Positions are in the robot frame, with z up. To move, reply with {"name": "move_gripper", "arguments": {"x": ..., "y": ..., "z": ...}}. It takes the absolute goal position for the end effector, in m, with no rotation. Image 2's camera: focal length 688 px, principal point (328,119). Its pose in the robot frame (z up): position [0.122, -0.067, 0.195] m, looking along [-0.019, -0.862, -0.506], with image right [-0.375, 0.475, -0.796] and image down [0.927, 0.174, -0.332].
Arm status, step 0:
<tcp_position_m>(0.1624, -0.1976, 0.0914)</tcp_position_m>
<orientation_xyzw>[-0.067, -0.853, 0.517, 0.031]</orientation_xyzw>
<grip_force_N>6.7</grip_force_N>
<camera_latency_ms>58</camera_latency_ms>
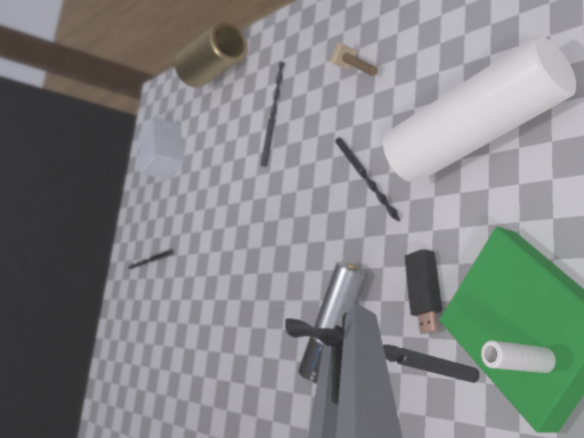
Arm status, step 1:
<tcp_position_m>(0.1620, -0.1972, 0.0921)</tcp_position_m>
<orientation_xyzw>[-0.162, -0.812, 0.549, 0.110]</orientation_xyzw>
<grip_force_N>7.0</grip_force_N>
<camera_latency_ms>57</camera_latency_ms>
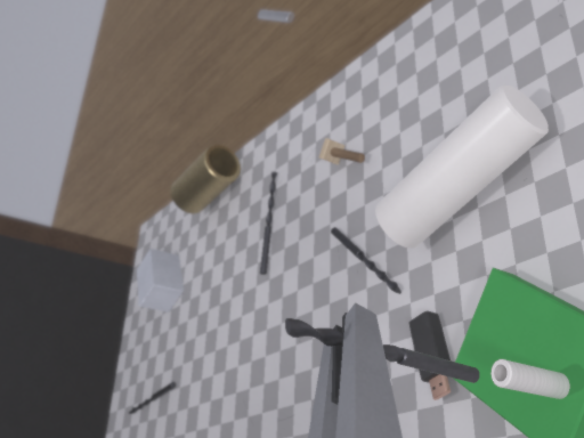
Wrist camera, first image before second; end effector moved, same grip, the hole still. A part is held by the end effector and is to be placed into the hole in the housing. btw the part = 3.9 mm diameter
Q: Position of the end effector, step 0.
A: (0.1624, -0.1976, 0.0914)
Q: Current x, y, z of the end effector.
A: (0.1620, -0.1972, 0.0921)
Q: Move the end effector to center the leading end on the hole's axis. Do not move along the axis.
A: {"name": "move_gripper", "arguments": {"x": 0.1610, "y": -0.2003, "z": 0.0921}}
